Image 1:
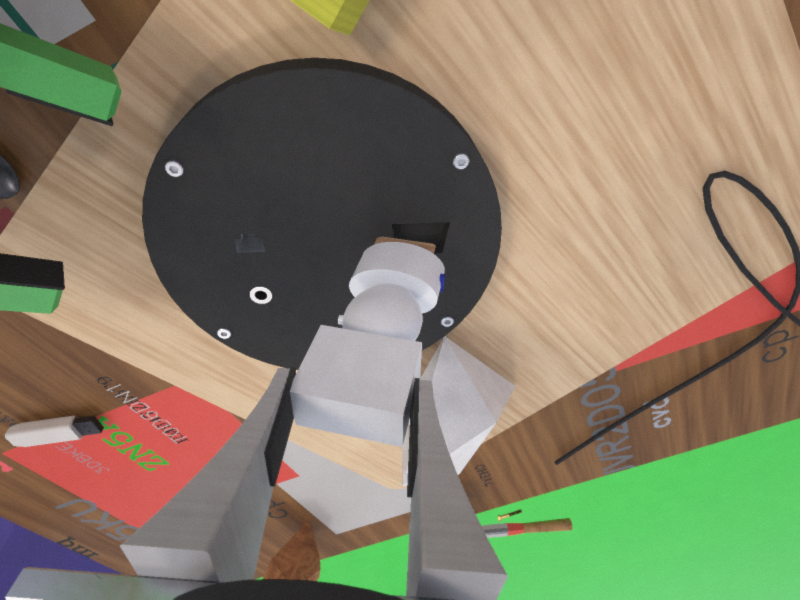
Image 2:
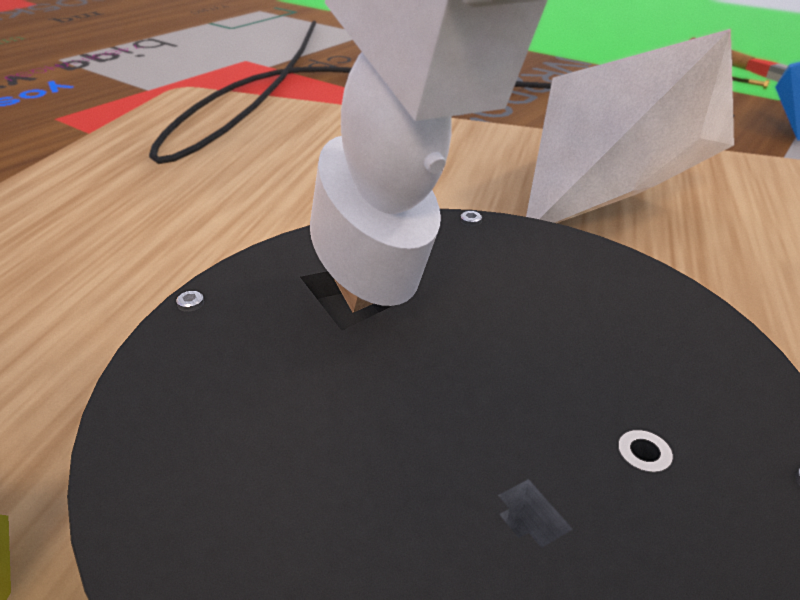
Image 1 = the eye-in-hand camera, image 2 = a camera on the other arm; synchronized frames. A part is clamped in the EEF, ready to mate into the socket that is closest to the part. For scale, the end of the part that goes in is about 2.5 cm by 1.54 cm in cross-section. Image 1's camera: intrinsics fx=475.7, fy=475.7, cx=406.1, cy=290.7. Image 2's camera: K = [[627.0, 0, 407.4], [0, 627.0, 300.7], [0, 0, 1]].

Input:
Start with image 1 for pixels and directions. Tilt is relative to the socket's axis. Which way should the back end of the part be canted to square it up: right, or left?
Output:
It should be canted right.

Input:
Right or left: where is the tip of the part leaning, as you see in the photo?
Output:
right

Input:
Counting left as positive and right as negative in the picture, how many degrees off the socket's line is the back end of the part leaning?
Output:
17.9°

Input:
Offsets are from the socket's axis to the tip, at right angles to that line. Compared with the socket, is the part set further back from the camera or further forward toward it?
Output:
Further forward

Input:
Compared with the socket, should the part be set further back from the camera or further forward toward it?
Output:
Further back

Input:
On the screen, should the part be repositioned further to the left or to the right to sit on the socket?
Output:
It should be repositioned further to the right.
